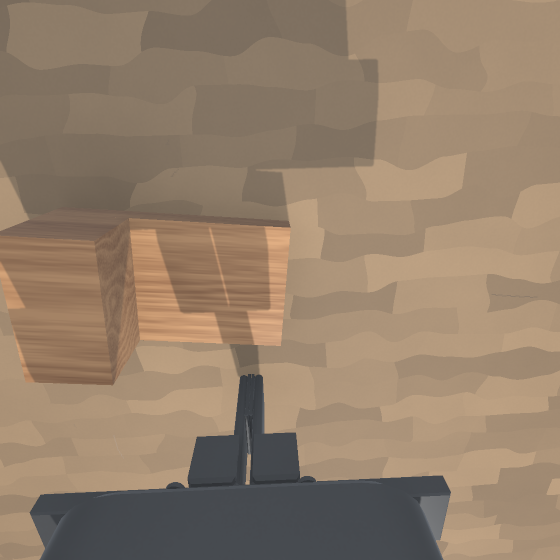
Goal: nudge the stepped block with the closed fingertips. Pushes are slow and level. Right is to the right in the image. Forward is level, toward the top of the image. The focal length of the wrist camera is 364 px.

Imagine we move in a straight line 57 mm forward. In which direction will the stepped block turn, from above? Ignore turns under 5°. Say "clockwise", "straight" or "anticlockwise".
anticlockwise
